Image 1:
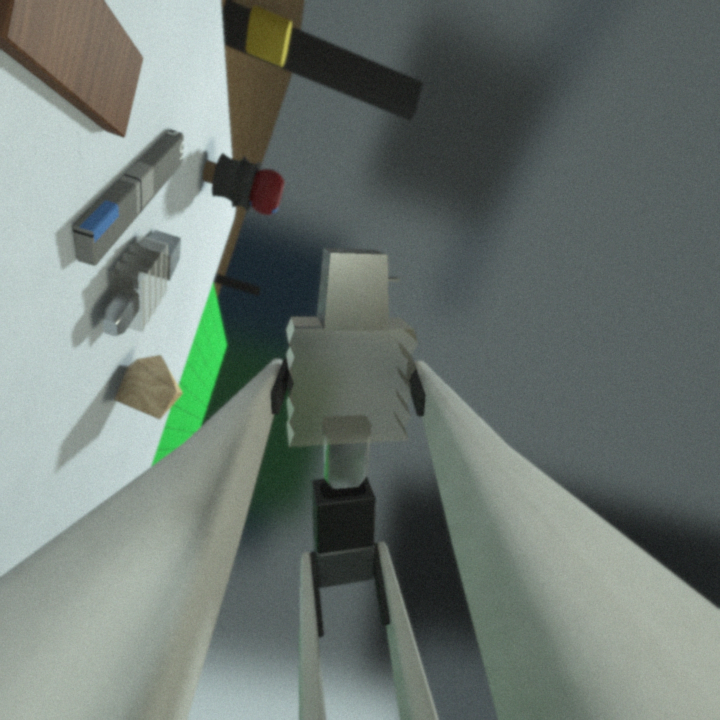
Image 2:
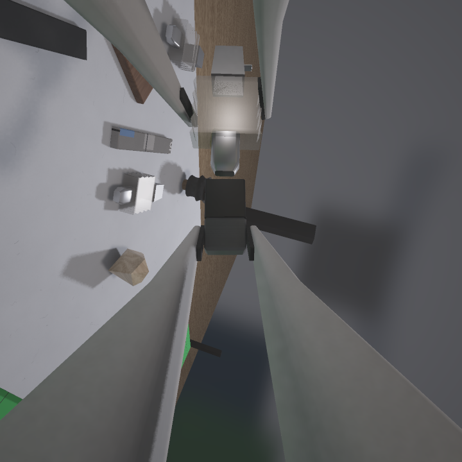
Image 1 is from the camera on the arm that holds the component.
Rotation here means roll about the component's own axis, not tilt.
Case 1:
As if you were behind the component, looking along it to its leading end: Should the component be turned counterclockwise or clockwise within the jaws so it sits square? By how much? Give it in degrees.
clockwise, 10 degrees
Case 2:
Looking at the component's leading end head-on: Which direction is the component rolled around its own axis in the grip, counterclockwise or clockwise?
clockwise
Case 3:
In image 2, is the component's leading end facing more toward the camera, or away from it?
toward
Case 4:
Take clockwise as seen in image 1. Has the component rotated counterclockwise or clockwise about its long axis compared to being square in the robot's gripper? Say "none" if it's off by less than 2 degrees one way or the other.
counterclockwise
